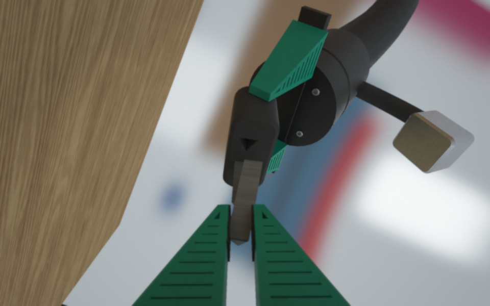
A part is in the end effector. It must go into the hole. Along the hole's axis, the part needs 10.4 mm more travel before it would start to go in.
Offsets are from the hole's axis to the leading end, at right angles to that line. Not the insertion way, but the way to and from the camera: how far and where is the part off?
3.6 mm too far from the camera

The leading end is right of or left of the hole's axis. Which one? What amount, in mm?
Right, 3.2 mm

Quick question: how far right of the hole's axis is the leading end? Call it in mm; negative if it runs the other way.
3.2

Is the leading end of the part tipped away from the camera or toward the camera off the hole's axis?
Toward

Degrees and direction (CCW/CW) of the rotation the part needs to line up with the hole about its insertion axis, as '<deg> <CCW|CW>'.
9 CW

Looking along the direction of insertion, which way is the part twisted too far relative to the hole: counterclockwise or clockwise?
counterclockwise
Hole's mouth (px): [247, 143]
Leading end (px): [253, 163]
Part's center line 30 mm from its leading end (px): [241, 222]
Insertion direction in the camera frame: [0.03, -0.66, 0.75]
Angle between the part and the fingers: 20 degrees
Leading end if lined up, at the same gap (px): [246, 157]
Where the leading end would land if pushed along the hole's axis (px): [253, 148]
